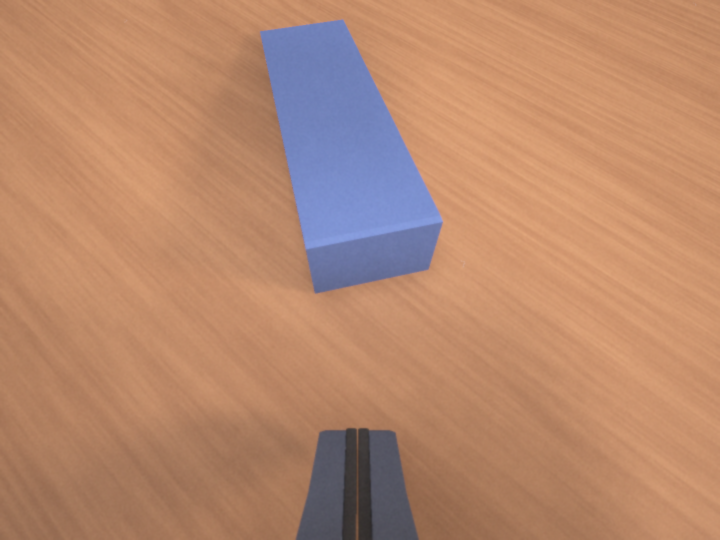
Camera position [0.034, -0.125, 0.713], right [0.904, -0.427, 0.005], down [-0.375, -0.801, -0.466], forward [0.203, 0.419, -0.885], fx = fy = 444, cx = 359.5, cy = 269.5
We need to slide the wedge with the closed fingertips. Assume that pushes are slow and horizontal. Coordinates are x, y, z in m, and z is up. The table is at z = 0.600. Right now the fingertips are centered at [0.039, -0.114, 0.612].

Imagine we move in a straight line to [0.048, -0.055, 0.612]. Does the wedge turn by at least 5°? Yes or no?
Yes

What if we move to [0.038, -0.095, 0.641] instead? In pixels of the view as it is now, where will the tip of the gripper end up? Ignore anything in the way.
[306, 319]
